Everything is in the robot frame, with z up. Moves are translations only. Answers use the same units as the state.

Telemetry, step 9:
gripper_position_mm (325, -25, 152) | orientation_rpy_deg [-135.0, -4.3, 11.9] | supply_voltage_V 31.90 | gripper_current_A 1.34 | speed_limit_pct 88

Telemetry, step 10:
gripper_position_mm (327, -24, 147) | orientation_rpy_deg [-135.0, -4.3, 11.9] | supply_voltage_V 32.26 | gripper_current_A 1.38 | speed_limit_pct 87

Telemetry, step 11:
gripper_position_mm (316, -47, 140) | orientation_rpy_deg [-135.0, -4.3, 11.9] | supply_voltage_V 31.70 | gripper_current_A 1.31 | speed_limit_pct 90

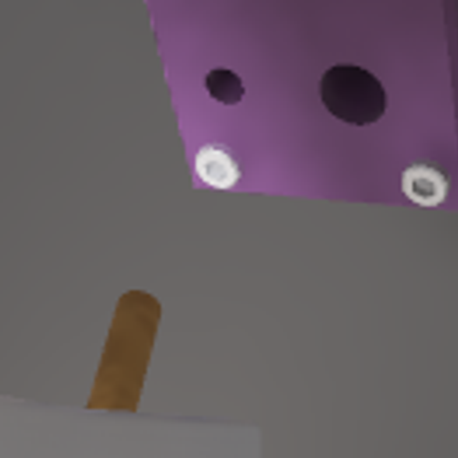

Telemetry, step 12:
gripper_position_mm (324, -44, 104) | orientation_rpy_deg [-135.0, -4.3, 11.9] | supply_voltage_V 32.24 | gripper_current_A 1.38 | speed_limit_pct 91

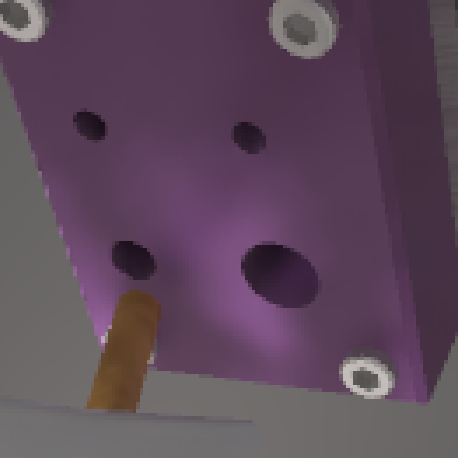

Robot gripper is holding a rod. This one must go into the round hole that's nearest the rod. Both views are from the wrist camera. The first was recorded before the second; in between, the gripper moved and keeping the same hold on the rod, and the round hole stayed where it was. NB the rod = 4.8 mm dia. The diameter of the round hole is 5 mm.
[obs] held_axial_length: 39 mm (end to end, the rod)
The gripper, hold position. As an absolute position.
(324, -44, 104)

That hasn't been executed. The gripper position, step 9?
(325, -25, 152)
